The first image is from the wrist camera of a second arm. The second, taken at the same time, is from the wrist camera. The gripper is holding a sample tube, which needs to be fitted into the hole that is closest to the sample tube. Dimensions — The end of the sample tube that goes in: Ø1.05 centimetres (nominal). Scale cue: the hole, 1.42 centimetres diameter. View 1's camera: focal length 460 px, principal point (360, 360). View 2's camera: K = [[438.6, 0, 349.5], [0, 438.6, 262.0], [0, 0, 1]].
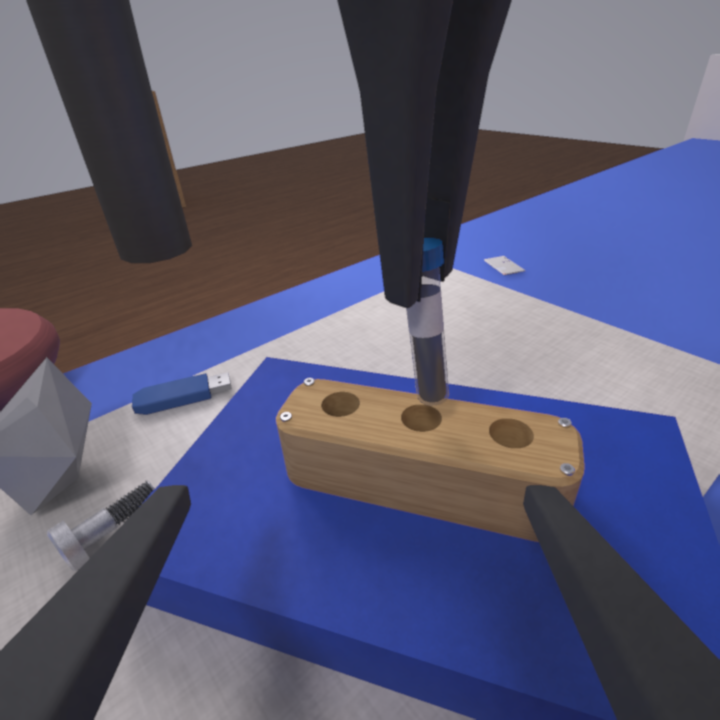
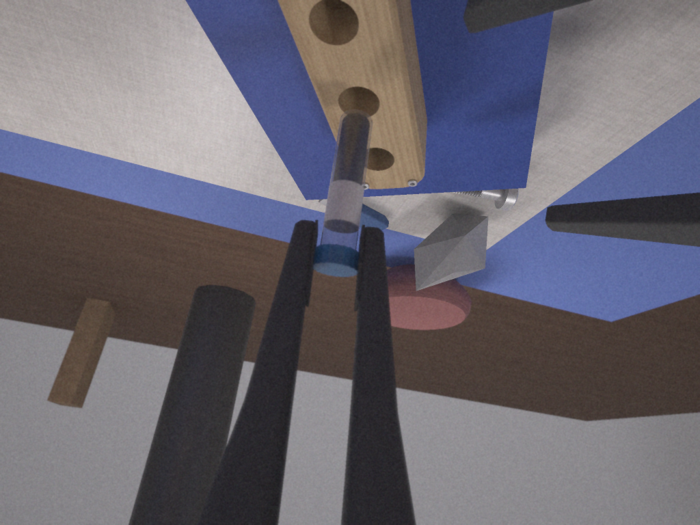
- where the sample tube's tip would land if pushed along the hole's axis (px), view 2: (360, 93)
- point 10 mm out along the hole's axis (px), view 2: (355, 125)
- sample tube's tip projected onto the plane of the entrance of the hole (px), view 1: (432, 422)
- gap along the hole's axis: 11 mm

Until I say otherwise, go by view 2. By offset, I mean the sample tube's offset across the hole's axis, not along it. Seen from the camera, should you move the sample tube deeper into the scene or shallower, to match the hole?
Deeper
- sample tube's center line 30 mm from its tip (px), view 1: (424, 313)
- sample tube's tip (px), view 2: (356, 118)
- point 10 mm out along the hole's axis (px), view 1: (421, 395)
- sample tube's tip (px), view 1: (433, 397)

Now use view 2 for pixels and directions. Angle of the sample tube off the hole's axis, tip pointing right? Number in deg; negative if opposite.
0
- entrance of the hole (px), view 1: (421, 417)
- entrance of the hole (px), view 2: (358, 103)

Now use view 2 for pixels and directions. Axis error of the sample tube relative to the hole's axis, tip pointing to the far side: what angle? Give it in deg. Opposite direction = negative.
-8
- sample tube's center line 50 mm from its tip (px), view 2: (335, 267)
